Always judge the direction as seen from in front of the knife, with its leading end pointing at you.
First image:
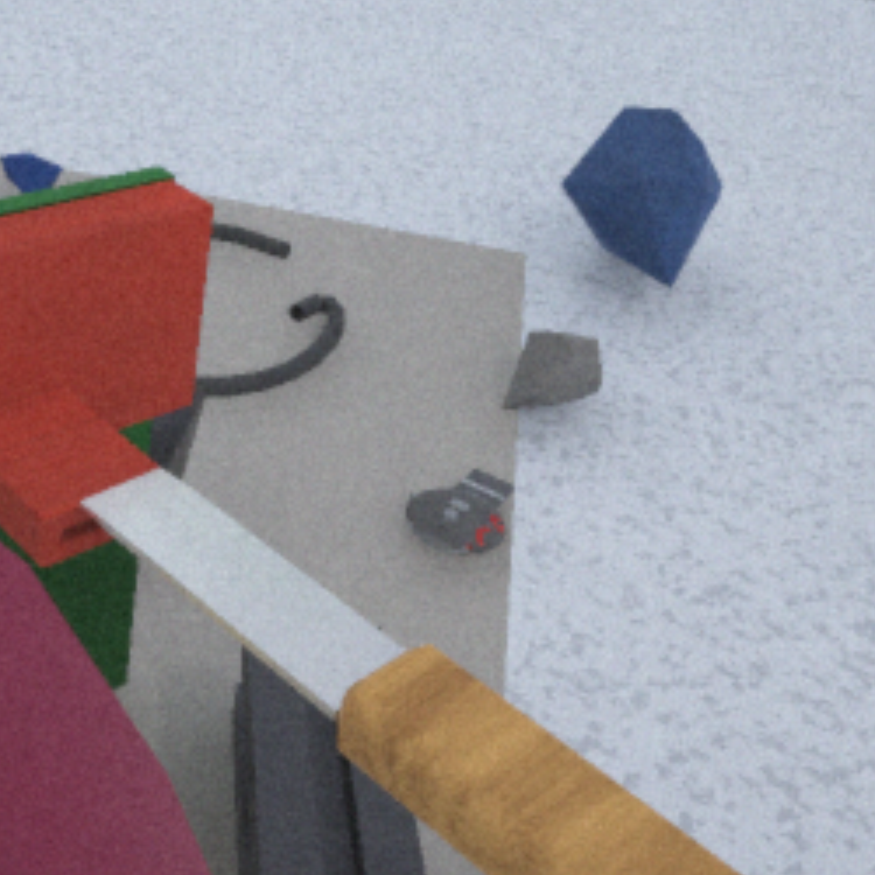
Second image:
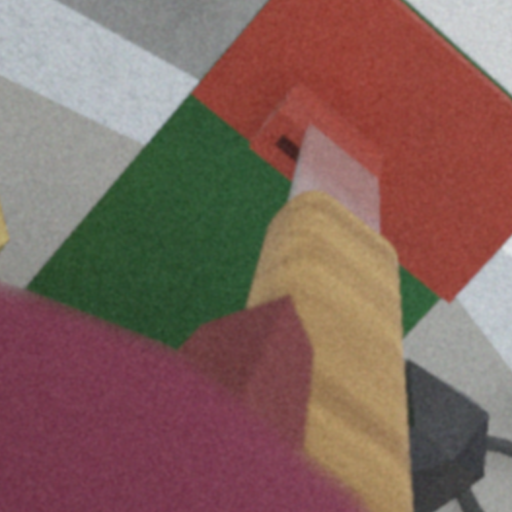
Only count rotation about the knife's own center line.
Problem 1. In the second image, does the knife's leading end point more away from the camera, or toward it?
Away
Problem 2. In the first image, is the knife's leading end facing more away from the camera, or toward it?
Away
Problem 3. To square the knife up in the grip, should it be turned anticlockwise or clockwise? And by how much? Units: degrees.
28° anticlockwise
